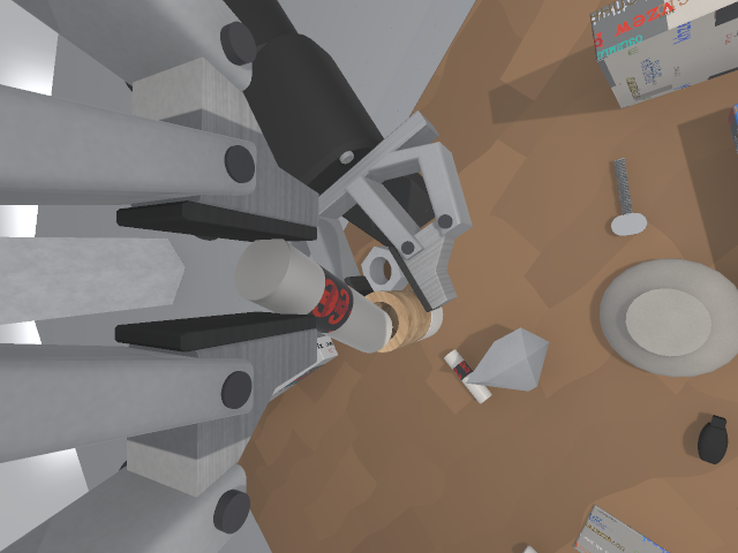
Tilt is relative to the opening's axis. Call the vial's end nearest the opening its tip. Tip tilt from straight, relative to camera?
5° away from the camera.

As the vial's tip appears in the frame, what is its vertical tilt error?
Tip tilted down

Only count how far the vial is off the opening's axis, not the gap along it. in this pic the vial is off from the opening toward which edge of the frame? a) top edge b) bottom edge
b

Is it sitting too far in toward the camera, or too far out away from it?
Too far in toward the camera
